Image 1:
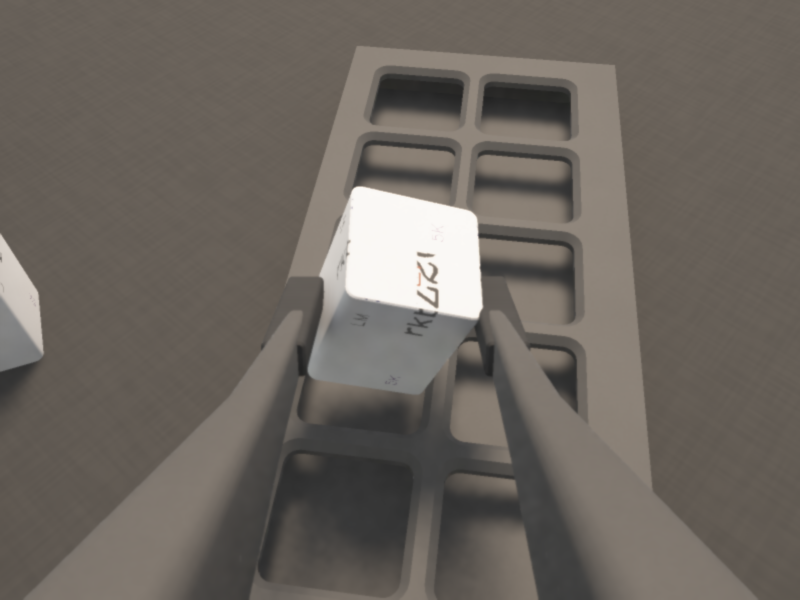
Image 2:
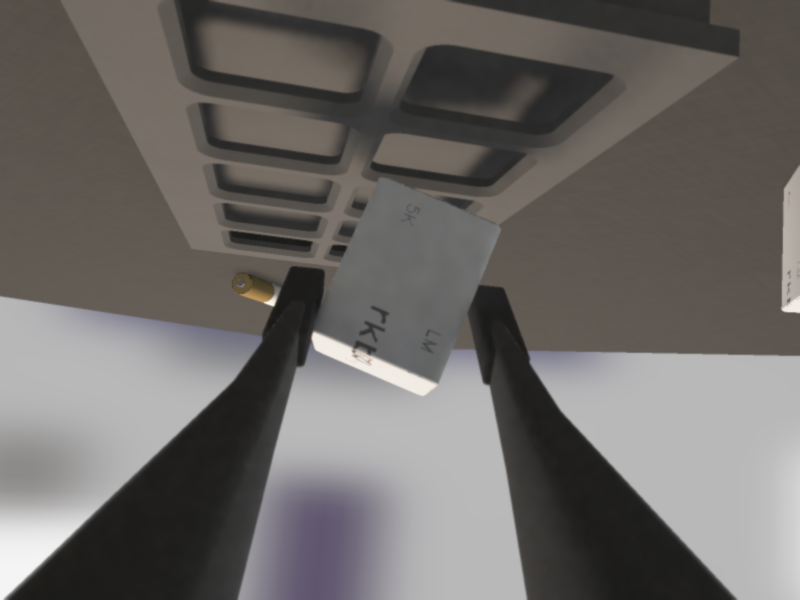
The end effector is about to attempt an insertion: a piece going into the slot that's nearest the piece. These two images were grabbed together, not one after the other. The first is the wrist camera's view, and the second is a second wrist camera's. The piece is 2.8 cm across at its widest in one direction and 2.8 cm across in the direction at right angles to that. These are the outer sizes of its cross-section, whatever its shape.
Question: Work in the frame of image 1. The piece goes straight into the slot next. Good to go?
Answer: No. Swing the piece's tail end 17 degrees to the left and 6 degrees further from the camera, pivoting on its leading end. Roll it 8 degrees clockwise, as seen from its tail end. Move the piece 1.3 mm to the left and 2.5 mm nearer to the camera. Then push it straight in.

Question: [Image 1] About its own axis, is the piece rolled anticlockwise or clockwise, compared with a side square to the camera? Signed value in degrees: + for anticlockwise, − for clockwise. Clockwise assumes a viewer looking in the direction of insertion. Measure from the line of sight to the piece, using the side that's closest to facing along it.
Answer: 23
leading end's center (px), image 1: [368, 335]
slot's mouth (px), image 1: [365, 370]
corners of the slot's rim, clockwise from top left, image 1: [318, 315], [432, 328], [419, 432], [292, 417]
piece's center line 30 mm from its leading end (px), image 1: [407, 267]
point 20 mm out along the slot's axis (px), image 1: [362, 324]
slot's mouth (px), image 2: [443, 169]
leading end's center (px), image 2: [433, 221]
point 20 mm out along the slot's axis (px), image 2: [436, 255]
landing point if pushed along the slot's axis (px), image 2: [437, 172]
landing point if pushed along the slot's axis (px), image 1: [370, 361]

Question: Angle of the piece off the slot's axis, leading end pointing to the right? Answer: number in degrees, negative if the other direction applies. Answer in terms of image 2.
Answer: 17

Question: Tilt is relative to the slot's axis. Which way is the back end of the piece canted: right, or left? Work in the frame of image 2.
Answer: It's canted left.
